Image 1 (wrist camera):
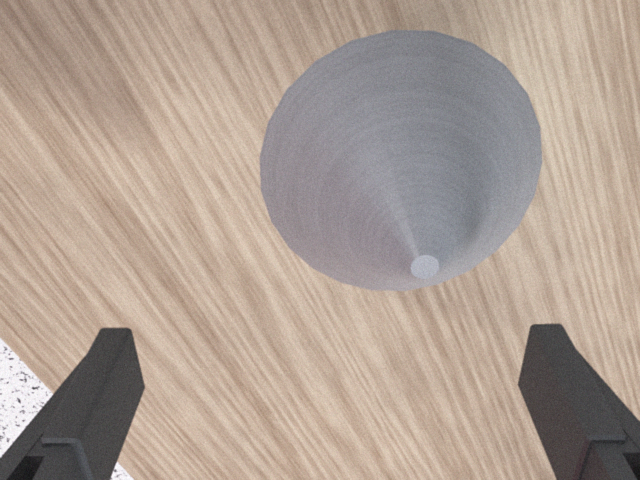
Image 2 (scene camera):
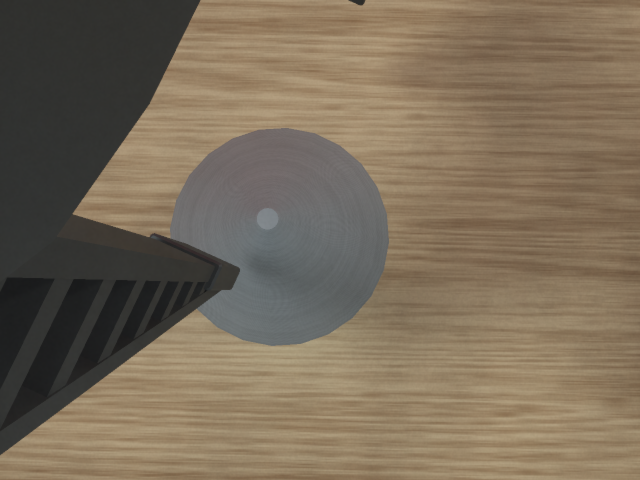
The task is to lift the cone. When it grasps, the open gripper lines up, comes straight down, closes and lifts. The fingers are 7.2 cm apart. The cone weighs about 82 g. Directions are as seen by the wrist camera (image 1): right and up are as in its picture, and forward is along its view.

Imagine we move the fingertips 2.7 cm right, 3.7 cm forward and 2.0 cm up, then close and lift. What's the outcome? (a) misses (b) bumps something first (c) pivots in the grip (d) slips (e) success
d

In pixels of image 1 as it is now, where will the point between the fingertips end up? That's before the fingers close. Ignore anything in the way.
(432, 245)

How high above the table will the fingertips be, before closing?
2.8 cm

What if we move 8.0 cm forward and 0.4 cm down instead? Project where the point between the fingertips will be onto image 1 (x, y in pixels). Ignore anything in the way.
(325, 318)

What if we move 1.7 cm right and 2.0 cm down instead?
(419, 465)

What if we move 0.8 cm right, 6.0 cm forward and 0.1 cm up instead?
(354, 310)

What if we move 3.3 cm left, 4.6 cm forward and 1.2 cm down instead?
(205, 367)
